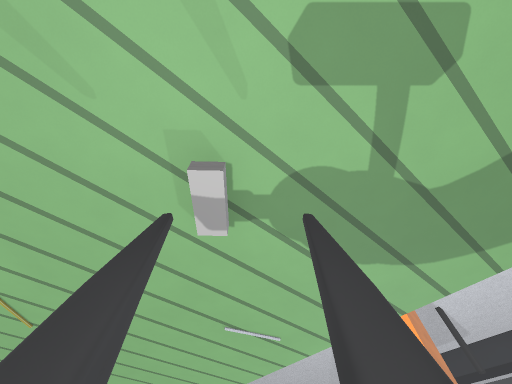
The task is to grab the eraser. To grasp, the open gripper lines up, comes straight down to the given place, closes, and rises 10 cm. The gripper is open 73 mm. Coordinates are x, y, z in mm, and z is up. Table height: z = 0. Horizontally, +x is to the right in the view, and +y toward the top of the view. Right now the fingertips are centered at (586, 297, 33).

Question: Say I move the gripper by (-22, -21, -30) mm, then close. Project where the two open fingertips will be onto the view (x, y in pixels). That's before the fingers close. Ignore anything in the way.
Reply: (160, 212) and (261, 212)

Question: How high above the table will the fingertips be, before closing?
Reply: 3 mm

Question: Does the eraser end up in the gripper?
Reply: Yes

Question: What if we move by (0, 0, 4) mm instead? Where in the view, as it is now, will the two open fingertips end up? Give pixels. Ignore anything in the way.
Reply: (170, 221) and (304, 221)

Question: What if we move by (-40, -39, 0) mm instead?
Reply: (124, 262) and (235, 262)

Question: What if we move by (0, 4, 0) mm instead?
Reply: (171, 210) and (303, 211)

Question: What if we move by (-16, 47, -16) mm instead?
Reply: (130, 123) and (275, 124)

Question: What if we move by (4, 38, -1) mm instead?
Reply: (166, 152) and (321, 152)

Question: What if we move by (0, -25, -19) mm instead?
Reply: (188, 226) and (294, 226)
